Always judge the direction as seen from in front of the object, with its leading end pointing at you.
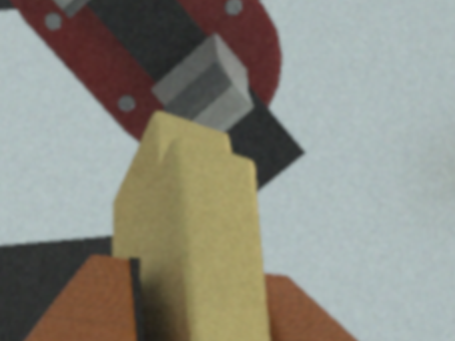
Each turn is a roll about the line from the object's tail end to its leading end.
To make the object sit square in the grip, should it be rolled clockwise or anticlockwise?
Clockwise
